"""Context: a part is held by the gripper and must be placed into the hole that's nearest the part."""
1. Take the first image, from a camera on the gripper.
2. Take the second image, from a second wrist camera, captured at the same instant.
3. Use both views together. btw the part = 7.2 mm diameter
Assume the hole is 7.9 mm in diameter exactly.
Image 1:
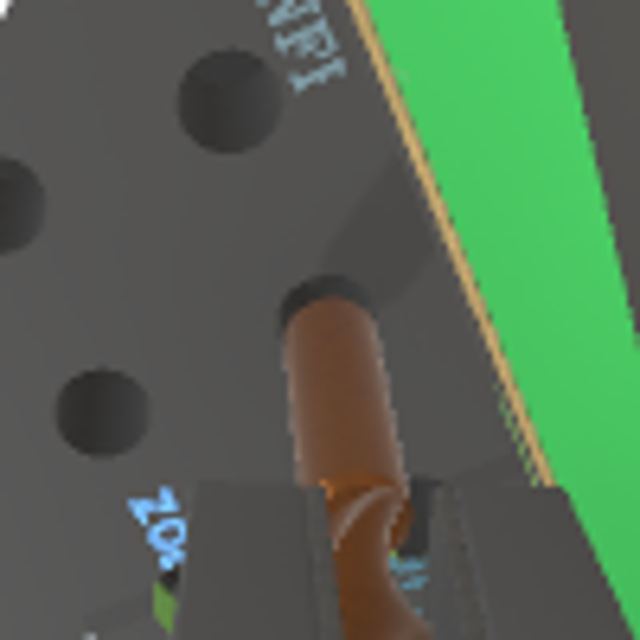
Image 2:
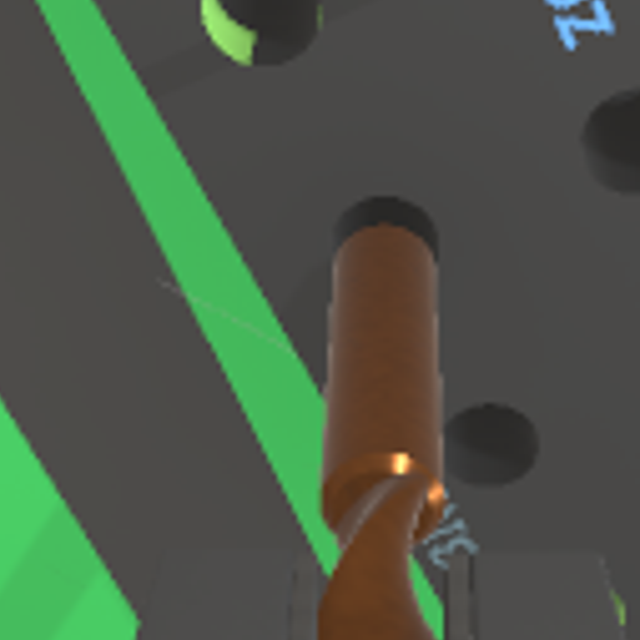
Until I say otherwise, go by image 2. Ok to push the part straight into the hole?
Yes. It's lined up and straight, so slide it straight in.
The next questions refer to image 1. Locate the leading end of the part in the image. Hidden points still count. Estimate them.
[329, 337]
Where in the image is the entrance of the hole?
[327, 322]
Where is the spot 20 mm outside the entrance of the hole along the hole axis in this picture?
[345, 440]
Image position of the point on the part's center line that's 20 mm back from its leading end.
[348, 459]
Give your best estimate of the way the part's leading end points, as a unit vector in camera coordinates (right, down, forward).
[0.04, -0.53, 0.85]
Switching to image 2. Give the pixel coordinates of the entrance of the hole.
[384, 246]
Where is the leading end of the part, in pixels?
[384, 265]
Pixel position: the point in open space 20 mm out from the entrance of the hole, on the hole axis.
[383, 396]
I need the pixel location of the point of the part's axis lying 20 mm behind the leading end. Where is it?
[382, 422]
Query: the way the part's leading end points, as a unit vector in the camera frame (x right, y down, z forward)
[0.00, -0.56, 0.83]
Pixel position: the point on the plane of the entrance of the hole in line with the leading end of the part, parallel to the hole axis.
[384, 246]
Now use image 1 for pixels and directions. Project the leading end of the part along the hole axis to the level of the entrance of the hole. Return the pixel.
[327, 321]
